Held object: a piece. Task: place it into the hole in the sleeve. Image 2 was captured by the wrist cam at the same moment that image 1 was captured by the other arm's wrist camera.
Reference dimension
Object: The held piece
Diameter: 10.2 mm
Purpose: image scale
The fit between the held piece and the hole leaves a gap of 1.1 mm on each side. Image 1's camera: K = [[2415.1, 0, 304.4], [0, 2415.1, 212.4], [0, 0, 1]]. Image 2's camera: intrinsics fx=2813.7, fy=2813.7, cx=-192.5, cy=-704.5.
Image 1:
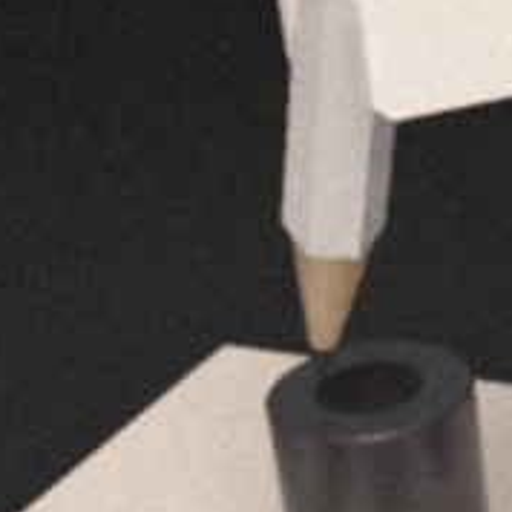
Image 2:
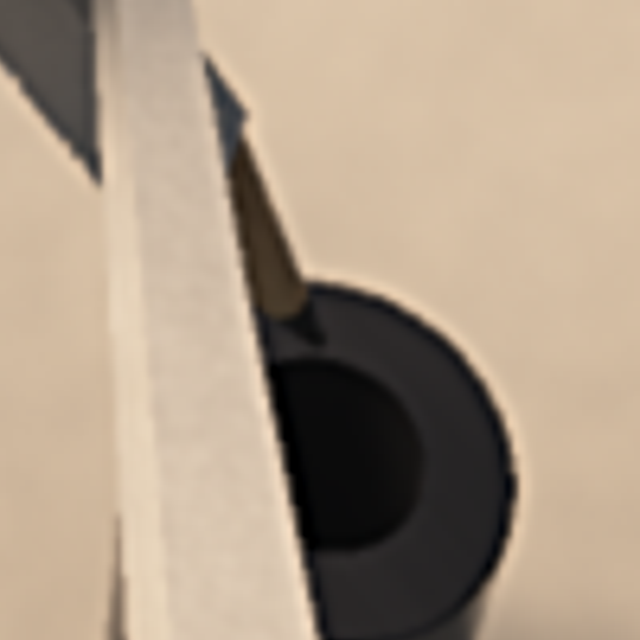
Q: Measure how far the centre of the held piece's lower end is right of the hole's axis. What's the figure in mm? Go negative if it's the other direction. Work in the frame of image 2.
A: -1.5

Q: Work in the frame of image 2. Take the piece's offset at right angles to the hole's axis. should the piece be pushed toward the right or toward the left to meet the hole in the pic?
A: toward the right

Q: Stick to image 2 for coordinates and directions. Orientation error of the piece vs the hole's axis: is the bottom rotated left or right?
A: Right

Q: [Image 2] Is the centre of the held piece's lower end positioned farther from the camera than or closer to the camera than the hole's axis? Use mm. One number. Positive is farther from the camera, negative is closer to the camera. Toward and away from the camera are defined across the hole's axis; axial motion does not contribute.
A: 5.1
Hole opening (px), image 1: [368, 387]
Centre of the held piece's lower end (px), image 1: [320, 374]
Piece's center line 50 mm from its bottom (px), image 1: [349, 34]
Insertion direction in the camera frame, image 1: [0.14, 0.91, 0.38]
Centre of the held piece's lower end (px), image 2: [318, 341]
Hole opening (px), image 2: [322, 452]
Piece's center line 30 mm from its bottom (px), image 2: [121, 84]
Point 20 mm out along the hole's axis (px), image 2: [358, 280]
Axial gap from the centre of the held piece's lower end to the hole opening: 3.4 mm
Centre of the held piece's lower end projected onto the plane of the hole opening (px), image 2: [313, 368]
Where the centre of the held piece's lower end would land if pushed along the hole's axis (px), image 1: [325, 401]
